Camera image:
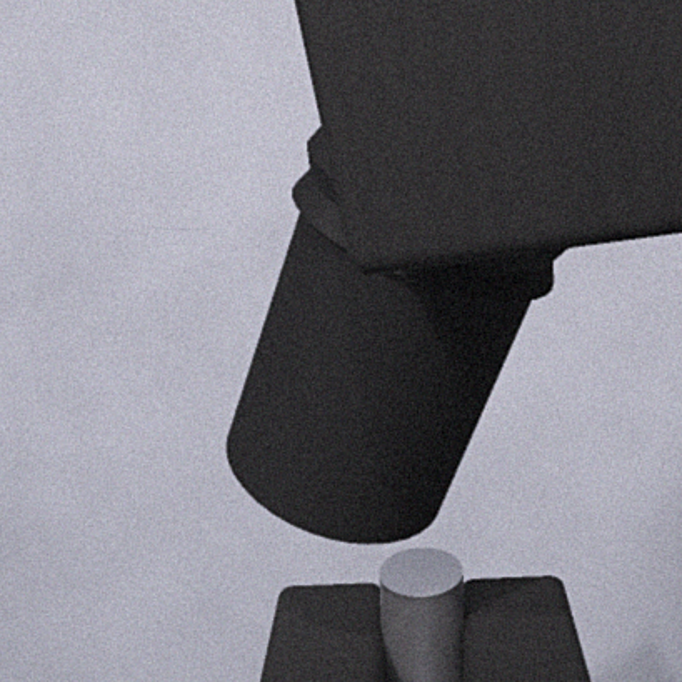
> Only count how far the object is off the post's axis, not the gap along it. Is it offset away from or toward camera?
Toward
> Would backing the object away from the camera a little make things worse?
No
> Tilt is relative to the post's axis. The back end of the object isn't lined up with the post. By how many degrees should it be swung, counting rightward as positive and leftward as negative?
-21°
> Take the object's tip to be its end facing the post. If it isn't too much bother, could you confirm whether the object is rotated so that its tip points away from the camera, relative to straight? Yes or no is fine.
Yes
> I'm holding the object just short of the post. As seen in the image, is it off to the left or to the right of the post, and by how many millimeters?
To the left, 6.6 mm
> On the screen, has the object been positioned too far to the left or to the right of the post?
It has been positioned too far to the left.
